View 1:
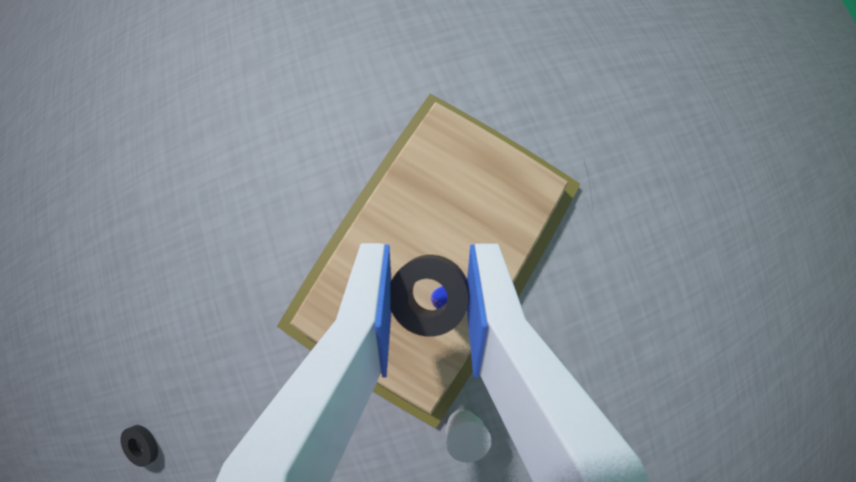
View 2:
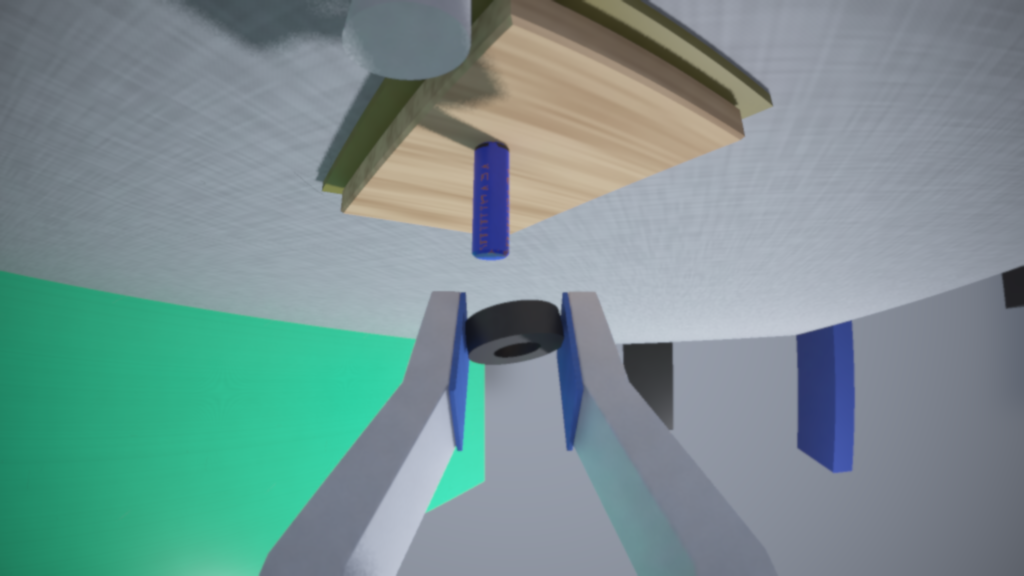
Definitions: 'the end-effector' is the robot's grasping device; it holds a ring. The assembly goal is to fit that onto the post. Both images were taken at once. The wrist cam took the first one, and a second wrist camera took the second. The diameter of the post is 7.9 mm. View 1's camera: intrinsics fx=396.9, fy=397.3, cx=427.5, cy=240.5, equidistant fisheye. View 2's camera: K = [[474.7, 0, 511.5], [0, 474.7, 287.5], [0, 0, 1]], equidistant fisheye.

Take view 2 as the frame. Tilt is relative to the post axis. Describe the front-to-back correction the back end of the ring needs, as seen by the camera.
Leaning away from the camera
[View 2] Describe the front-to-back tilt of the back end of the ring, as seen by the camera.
Leaning toward the camera
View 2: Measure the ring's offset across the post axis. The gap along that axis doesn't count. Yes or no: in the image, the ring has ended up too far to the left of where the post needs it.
No
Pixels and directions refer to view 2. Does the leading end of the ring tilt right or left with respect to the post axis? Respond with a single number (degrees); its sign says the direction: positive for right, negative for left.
-10
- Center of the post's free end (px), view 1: [445, 299]
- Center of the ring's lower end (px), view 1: [431, 291]
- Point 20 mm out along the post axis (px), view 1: [450, 299]
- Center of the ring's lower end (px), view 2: [511, 318]
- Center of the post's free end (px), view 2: [490, 256]
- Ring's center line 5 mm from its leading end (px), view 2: [515, 341]
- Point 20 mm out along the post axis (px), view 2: [489, 353]
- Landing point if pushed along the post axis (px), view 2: [511, 259]
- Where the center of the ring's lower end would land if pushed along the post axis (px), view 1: [430, 292]
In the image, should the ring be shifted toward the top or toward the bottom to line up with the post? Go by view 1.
Toward the bottom
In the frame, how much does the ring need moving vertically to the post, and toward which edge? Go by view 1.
2 mm, toward the bottom edge
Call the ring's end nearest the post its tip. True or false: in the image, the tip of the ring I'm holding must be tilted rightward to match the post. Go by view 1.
False
